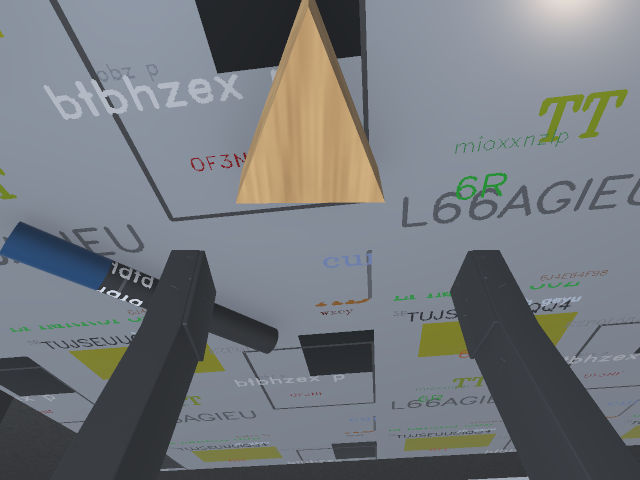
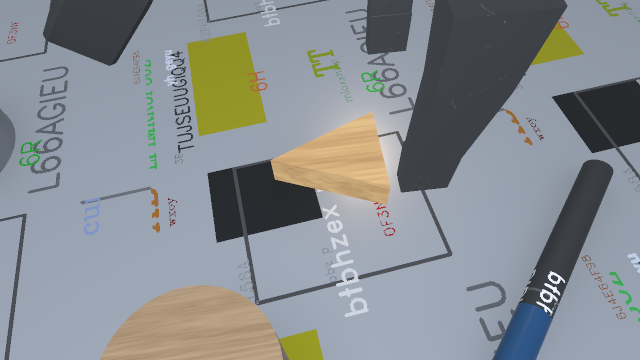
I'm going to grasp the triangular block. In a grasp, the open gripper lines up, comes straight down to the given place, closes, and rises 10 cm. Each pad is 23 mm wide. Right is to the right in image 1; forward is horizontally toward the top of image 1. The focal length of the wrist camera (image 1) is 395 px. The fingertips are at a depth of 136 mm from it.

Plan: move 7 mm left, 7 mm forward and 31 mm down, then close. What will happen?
It's held firmly, and lifts cleanly.

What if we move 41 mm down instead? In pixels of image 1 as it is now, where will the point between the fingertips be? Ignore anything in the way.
[330, 193]

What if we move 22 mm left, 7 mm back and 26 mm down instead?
[277, 232]

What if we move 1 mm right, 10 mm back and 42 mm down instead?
[333, 211]

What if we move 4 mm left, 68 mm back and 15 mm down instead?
[323, 334]

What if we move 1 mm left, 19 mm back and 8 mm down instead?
[331, 286]

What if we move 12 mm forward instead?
[337, 247]

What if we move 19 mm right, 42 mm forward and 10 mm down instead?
[406, 152]
